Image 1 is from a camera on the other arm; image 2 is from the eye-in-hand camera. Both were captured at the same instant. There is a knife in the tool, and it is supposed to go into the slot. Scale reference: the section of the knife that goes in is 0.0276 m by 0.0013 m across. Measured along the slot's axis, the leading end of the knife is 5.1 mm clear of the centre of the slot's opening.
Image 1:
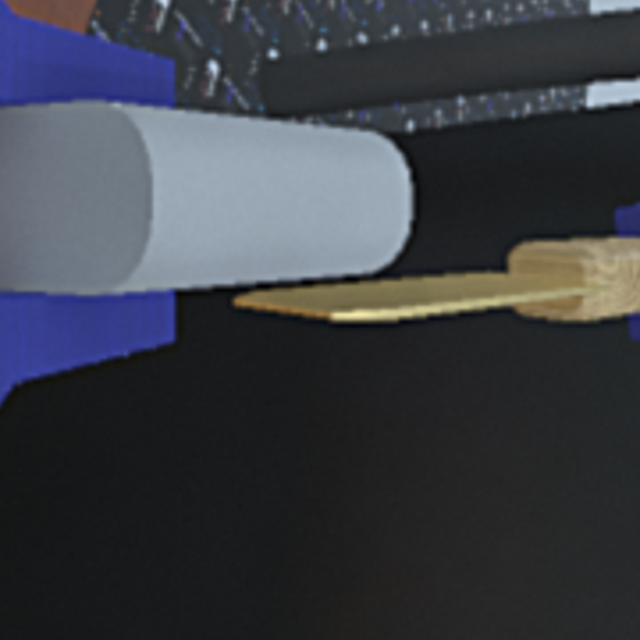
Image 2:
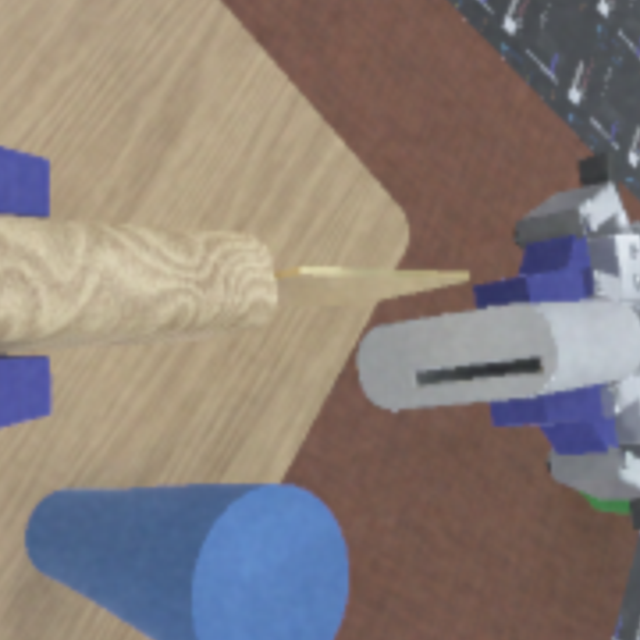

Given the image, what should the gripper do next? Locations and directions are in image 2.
Tilt the knife's tail end 7° away from the viewer, pivoting on its tip. Roll it 3° clockwise, as seen from its tail end. Shift the knife 18.1 mm toward the bottom of the picture and 7.5 mm toward the viewer. Then slide it straight in.
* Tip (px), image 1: (281, 308)
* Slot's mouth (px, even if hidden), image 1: (295, 178)
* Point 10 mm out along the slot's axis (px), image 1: (337, 180)
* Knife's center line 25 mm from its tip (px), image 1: (390, 297)
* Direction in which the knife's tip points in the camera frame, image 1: [-0.63, 0.01, -0.77]
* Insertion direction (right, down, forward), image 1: [-0.54, 0.00, -0.84]
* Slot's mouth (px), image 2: (474, 372)
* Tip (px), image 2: (423, 289)
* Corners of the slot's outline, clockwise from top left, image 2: (413, 372), (538, 357), (540, 372), (415, 386)
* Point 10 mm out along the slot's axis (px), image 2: (450, 375)
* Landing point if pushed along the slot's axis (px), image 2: (435, 288)
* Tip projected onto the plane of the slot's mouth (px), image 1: (259, 310)
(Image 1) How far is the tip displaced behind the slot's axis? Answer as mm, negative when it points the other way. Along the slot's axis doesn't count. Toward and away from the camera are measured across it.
+7.3
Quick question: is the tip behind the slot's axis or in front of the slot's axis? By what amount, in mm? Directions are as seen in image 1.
Behind, 7.3 mm
